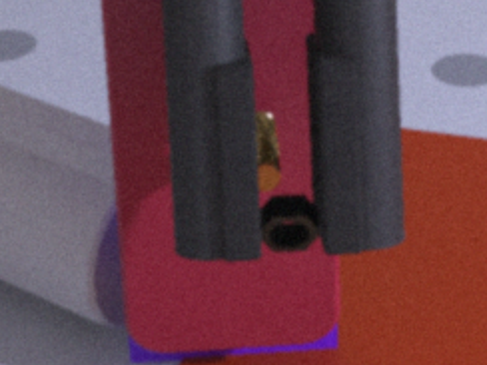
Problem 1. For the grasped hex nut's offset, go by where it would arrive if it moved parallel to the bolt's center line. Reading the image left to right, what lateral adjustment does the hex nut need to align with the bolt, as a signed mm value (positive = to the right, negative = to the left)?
-3.5 mm

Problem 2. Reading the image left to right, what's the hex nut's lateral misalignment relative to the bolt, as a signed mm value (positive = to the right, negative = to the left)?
+3.5 mm

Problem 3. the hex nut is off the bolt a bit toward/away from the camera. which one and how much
toward, 1.9 mm

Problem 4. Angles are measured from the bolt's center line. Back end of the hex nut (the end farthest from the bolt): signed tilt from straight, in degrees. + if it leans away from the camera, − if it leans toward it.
19°
